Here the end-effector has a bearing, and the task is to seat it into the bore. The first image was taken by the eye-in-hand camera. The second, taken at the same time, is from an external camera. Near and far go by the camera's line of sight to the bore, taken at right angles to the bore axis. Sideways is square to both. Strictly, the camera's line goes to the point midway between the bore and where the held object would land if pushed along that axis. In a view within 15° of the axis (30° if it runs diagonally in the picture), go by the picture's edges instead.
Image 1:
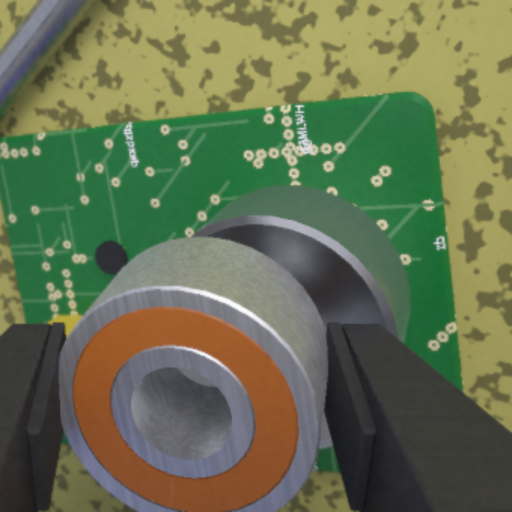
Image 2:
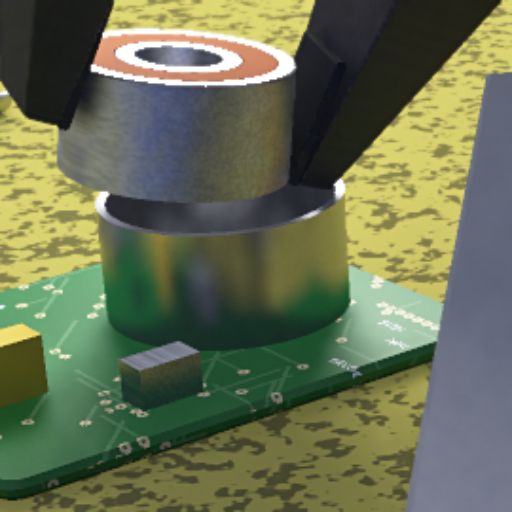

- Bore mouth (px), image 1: (268, 336)
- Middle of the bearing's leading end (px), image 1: (209, 346)
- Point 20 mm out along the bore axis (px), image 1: (222, 412)
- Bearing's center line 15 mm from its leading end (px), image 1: (182, 410)
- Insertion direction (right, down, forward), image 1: [0.39, -0.21, 0.90]
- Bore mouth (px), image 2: (220, 194)
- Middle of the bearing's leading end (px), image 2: (173, 168)
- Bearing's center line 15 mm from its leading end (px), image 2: (178, 62)
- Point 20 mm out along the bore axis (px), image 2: (208, 56)
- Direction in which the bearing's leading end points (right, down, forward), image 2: [-0.08, 0.90, 0.43]
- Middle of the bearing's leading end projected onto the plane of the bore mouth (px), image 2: (177, 204)
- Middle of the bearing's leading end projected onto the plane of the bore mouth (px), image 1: (221, 330)

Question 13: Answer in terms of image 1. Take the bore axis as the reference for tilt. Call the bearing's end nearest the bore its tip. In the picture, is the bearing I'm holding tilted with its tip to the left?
Yes

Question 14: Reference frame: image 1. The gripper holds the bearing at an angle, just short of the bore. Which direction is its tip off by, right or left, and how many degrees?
Left, 7.3 degrees

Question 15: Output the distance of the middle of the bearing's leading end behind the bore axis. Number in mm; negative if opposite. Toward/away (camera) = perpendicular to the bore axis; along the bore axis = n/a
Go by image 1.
+4
